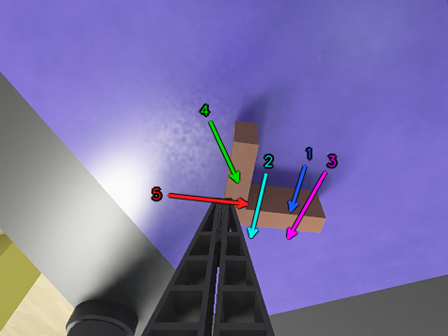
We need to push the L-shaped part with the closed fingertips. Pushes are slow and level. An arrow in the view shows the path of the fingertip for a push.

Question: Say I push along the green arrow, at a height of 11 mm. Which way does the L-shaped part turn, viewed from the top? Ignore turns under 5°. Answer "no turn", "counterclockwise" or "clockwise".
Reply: no turn
